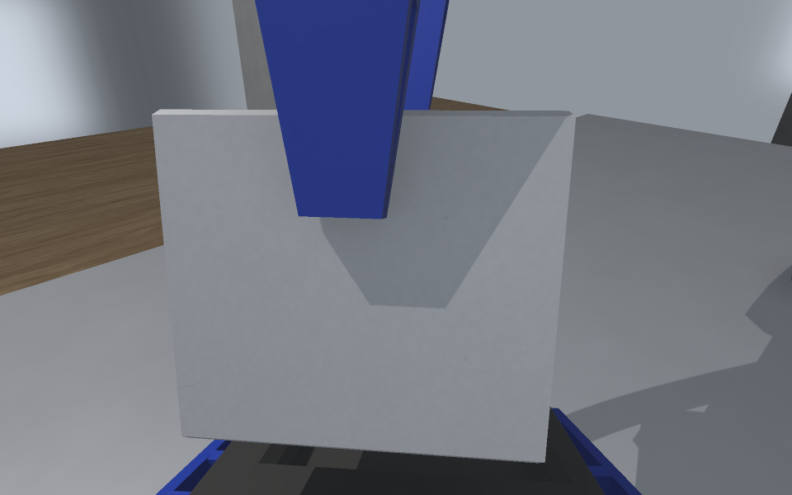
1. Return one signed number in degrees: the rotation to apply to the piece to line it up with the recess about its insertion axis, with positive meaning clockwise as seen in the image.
-2

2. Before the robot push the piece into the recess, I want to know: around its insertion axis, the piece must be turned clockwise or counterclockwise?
Counterclockwise

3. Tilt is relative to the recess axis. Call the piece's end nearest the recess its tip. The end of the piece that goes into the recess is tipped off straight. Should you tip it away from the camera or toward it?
toward

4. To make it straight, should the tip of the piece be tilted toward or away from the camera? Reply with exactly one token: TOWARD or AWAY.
TOWARD

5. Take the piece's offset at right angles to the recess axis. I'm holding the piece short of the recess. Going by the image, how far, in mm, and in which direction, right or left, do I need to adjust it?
6.5 mm, right

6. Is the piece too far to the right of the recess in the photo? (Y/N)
N

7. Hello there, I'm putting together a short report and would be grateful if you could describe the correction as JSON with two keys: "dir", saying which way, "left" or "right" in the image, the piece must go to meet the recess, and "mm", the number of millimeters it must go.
{"dir": "right", "mm": 6.5}

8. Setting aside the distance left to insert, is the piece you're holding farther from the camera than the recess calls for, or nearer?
Nearer

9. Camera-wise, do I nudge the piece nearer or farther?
farther

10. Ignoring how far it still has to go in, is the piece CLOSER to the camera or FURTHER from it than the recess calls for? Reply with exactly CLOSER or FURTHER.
CLOSER
